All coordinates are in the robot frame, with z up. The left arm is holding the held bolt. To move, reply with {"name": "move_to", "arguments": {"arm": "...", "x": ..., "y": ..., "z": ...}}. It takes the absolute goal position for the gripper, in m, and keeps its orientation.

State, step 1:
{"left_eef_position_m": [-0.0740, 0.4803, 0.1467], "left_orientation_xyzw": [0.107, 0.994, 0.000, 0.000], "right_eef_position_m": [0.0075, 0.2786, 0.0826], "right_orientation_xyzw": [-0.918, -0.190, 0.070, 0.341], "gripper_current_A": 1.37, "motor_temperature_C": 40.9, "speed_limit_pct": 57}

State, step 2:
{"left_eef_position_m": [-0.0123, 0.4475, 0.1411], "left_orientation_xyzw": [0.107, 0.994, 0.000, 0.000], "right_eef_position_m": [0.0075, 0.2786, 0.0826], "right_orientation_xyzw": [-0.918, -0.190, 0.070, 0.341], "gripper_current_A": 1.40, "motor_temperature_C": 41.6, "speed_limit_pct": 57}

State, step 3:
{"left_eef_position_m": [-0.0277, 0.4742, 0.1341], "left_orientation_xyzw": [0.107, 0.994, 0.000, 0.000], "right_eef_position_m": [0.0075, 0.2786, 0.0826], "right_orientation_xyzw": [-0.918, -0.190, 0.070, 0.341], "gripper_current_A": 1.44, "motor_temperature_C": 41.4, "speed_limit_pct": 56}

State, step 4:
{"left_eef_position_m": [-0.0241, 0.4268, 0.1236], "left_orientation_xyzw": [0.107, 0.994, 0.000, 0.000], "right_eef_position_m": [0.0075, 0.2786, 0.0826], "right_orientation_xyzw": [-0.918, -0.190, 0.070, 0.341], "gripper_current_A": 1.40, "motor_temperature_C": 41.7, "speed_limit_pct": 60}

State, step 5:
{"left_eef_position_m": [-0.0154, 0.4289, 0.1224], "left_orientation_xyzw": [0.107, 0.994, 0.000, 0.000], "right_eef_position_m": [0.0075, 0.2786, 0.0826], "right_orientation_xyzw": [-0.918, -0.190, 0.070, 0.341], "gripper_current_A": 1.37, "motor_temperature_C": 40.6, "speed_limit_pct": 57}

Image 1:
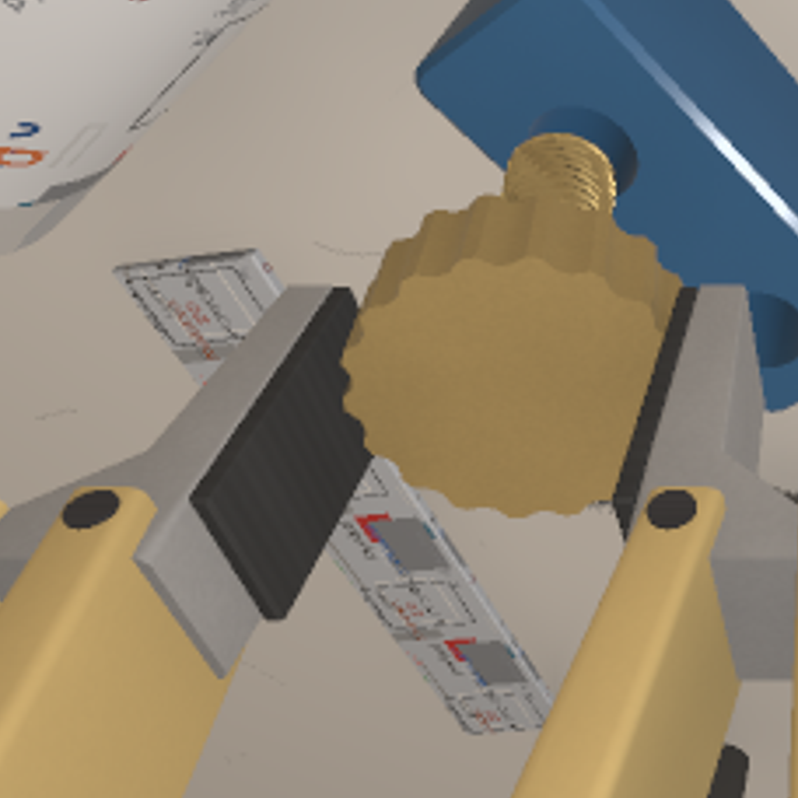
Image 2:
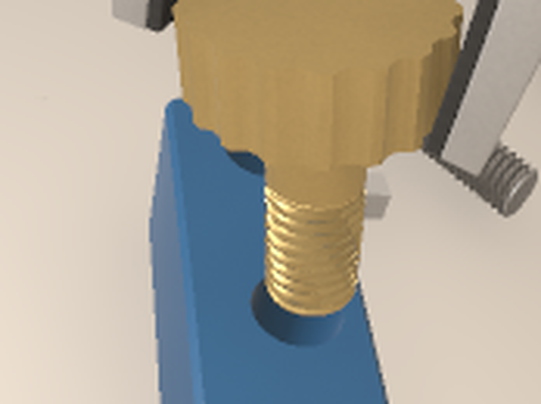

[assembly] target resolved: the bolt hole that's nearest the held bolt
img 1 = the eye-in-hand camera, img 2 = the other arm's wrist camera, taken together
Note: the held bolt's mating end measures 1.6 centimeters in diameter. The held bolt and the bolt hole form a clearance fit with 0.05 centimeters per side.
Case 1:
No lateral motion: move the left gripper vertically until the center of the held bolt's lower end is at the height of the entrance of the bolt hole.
{"name": "move_to", "arguments": {"arm": "left", "x": -0.0154, "y": 0.4289, "z": 0.1145}}
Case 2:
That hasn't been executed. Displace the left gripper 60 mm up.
{"name": "move_to", "arguments": {"arm": "left", "x": -0.0154, "y": 0.4289, "z": 0.1824}}
